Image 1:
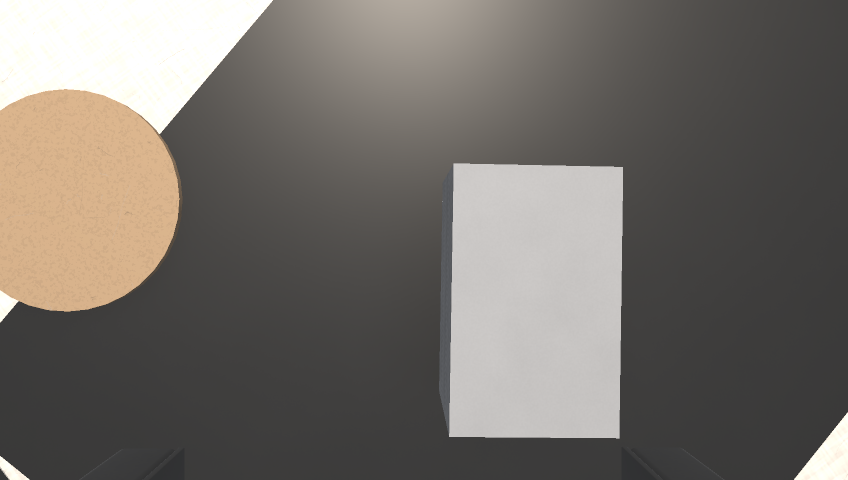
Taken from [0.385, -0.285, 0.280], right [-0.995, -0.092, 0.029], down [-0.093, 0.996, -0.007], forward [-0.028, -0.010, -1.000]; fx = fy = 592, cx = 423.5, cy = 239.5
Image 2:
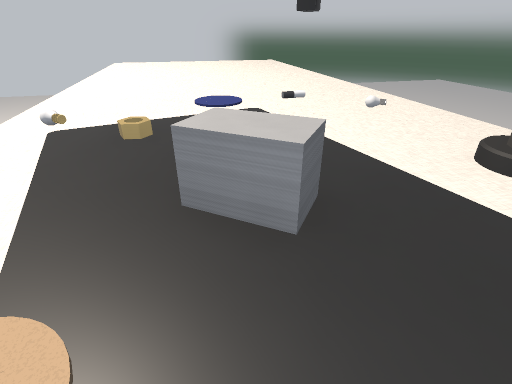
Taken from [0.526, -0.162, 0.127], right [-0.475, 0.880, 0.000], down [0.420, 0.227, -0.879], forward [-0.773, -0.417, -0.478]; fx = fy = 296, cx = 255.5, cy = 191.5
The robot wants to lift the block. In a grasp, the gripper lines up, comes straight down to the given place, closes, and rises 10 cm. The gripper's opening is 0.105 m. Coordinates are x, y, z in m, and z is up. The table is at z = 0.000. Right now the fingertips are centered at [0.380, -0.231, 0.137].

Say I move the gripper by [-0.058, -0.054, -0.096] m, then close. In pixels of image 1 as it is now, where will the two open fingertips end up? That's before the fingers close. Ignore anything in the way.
[430, 258] and [687, 260]

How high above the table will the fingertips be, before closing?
0.041 m

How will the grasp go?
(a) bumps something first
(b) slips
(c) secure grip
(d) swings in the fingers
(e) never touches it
c
